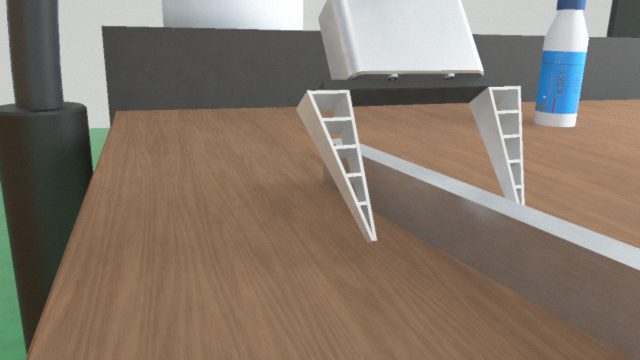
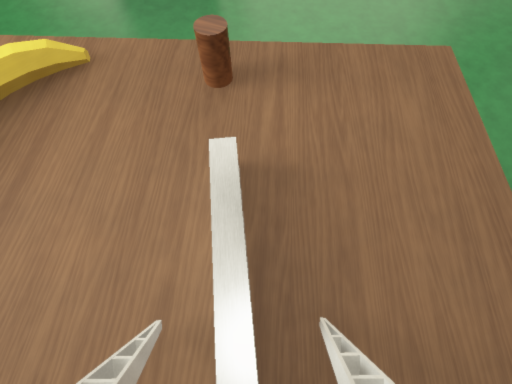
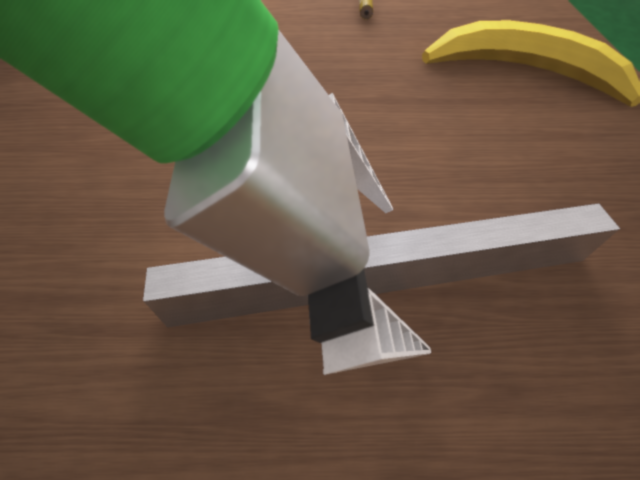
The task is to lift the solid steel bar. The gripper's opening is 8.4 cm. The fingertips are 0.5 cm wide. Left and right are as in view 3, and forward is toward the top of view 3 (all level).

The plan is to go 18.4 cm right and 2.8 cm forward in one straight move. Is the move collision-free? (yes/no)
yes
